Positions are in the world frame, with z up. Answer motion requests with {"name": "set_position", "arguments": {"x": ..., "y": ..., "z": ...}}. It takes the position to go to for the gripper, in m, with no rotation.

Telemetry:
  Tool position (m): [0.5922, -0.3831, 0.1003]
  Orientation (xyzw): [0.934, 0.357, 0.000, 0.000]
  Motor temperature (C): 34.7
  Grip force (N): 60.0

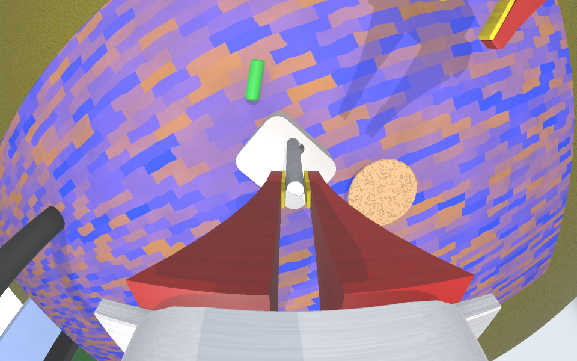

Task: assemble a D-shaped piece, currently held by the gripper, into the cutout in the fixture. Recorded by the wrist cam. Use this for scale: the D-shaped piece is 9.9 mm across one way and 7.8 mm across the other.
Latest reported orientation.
[0.934, 0.357, 0.000, 0.000]
